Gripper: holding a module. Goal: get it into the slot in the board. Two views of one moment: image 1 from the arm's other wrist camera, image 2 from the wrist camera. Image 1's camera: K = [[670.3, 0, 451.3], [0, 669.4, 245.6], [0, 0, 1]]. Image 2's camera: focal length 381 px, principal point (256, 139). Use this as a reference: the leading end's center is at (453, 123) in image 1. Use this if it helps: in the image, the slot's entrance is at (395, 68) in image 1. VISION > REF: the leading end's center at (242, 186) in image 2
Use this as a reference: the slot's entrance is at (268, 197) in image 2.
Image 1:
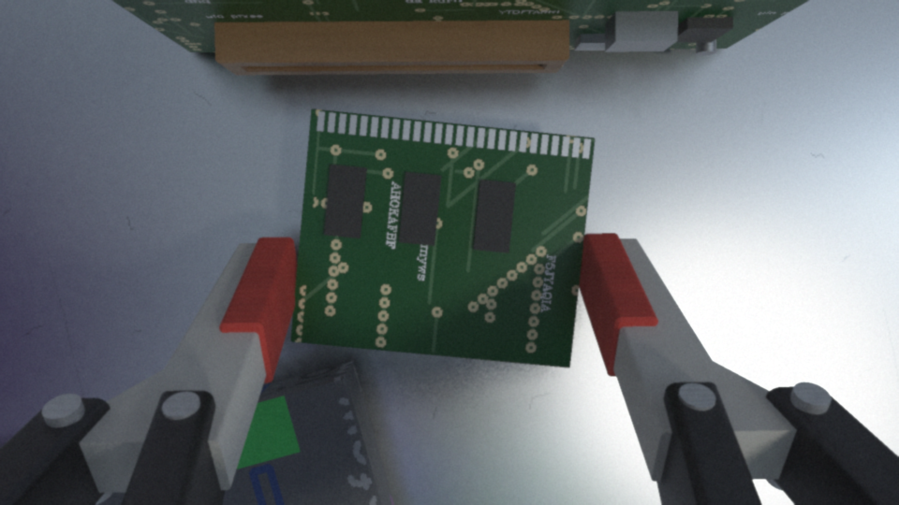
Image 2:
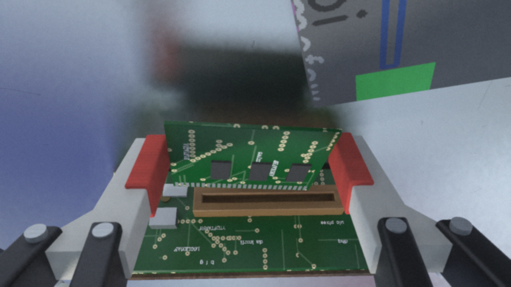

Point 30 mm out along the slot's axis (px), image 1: (397, 228)
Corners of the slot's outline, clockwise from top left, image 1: (243, 67), (544, 64), (542, 69), (248, 71)
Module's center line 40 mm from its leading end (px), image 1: (433, 333)
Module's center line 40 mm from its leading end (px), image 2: (253, 133)
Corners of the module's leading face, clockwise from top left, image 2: (175, 182), (306, 186), (306, 190), (175, 186)
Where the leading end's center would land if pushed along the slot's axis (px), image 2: (242, 196)
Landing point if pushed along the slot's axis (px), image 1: (453, 68)
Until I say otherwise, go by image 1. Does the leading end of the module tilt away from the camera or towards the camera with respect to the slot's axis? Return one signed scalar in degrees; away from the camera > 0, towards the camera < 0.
0
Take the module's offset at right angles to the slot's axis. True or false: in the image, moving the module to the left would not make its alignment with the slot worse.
True
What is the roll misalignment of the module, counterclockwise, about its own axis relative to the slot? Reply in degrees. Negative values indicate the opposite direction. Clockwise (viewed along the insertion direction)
0
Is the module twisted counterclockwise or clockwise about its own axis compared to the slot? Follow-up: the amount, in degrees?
0°
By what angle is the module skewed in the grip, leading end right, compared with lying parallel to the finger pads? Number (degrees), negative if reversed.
6
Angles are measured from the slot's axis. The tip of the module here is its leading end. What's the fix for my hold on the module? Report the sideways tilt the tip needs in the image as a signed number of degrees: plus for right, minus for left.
-6°
